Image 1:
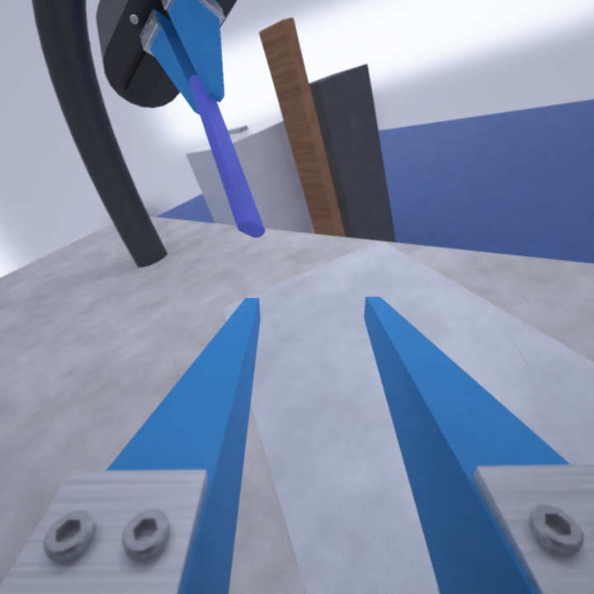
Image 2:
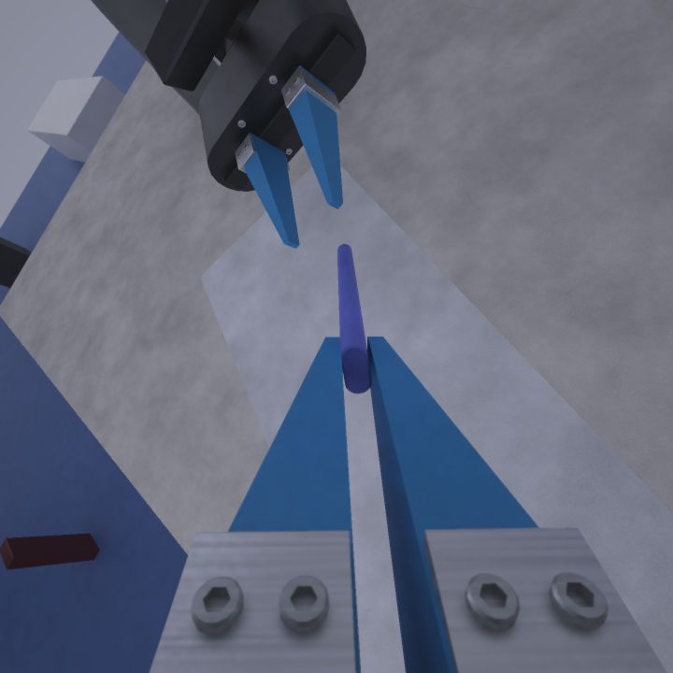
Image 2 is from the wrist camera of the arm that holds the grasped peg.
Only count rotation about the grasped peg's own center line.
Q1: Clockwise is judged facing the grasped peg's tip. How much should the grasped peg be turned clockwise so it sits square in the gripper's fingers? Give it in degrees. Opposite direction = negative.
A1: -8
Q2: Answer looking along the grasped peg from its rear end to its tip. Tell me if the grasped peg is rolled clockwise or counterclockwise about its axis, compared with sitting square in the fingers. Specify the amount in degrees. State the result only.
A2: 8 deg counterclockwise
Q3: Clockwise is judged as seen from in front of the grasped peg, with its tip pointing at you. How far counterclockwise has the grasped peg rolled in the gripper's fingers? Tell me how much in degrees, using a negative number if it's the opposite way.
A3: -8
